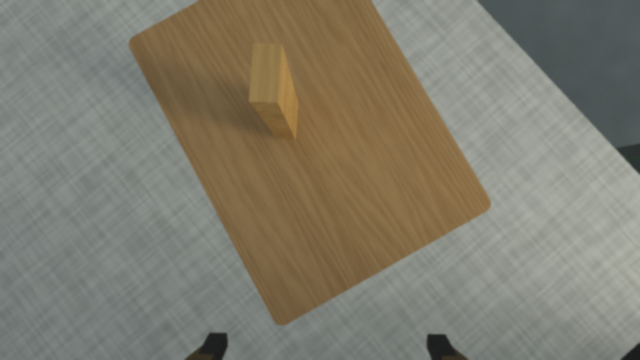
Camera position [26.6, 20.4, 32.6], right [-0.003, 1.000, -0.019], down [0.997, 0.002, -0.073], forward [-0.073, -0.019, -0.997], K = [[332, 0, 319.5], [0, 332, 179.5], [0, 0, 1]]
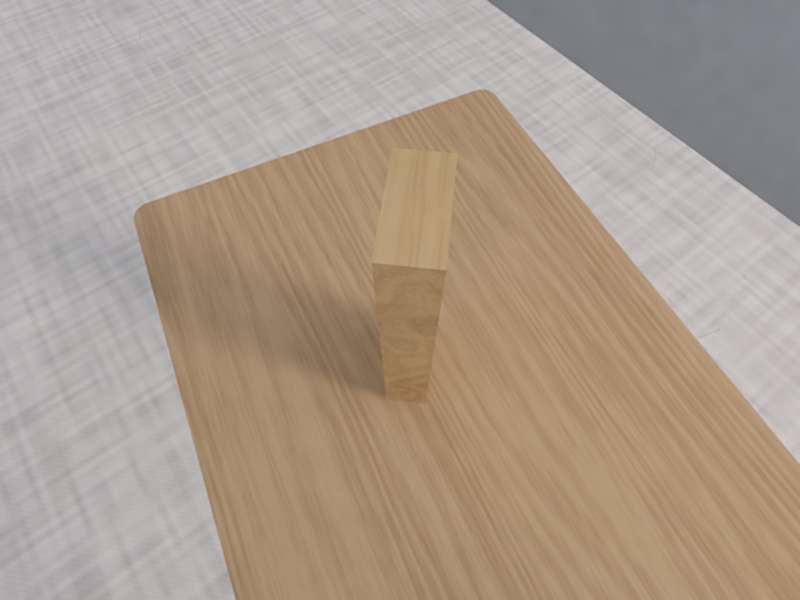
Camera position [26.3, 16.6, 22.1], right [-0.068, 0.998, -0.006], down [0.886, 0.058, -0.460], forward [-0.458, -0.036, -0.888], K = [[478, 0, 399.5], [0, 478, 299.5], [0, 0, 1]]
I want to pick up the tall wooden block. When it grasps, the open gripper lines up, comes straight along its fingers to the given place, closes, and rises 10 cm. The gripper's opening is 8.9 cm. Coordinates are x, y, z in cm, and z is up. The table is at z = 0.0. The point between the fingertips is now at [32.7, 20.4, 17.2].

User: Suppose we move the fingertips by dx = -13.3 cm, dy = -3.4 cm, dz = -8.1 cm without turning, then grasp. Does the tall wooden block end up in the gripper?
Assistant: Yes

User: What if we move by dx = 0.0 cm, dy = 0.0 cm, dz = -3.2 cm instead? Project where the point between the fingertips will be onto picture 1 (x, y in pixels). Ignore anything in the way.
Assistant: [326, 316]

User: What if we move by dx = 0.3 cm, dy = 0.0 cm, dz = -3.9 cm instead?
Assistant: [326, 316]
